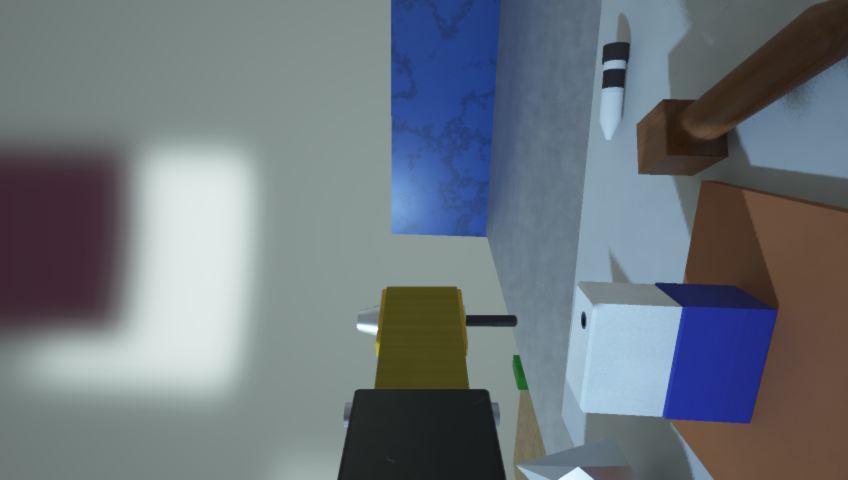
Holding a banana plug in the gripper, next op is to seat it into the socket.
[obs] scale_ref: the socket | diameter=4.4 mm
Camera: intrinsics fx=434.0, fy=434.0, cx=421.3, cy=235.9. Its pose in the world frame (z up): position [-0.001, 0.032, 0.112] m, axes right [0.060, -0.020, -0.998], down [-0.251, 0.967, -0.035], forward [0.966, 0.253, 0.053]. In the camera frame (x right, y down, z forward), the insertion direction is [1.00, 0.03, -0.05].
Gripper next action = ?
Tilt the banana plug's back end 2° toward the top of the picture and 3° away from the viewer, pivoting on its leading end. Shift the banana plug 1.2 mm toward the top of the picture and 1.6 mm away from the viewer. Then guide it straight in.
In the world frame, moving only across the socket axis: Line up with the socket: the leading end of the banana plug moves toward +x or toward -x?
+x
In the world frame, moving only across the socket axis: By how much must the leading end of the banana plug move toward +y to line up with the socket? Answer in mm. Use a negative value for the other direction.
-0.5
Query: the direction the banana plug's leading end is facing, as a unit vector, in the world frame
[0.06, -0.02, -1.00]
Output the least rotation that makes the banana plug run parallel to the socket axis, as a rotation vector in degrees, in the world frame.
[1, 4, 0]
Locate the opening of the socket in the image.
(583, 320)
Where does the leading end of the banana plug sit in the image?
(516, 320)
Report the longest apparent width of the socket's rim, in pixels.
13 px
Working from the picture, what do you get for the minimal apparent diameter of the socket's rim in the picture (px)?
4 px
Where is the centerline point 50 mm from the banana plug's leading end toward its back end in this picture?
(371, 320)
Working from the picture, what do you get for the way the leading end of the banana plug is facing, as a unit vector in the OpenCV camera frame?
[1.00, 0.00, 0.00]
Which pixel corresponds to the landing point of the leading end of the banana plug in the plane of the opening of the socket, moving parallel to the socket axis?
(585, 324)
